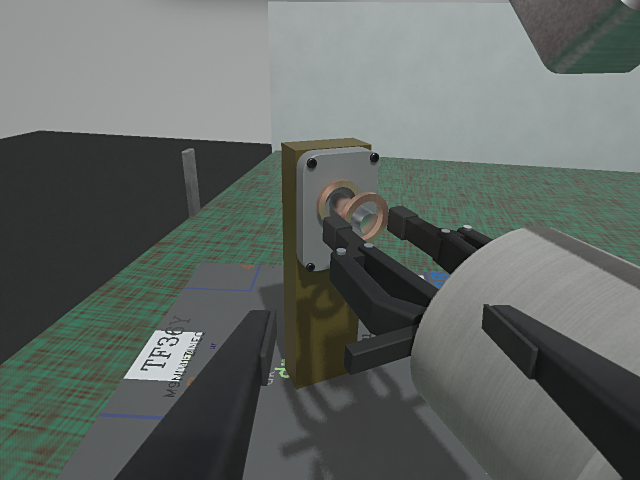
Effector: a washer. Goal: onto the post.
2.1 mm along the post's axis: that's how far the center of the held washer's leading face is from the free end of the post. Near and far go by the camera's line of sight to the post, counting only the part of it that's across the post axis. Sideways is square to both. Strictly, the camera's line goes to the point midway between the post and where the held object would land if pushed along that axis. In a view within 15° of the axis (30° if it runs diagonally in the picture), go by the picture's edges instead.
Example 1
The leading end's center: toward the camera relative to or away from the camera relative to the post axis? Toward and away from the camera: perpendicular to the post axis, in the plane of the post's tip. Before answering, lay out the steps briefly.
Leading end at x=362, y=218, post at x=370, y=224
Gap along the axis ≈ 2.1 mm
Pushed straight on, it lands at x=360, y=217
Its miss has a component of 11.5 px toward the camera
Scale that way ≈ 1.28 px/mm
Offset = 11.5 / 1.28 = 9.0 mm
Final answer: Toward

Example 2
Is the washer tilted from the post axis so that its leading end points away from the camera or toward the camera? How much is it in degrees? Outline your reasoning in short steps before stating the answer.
If it were straight, the washer would be seen about 37° from end-on
It's seen about 43° from end-on
Its tail end leans 43 - 37 = 6° away from the camera, so its leading end points toward the camera
Final answer: Toward, 6°
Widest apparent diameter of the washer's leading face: 56 px
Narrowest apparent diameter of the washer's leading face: 40 px
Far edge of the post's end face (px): x=377, y=228
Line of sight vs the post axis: 39°
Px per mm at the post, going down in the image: 1.6
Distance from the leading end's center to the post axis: 9.0 mm
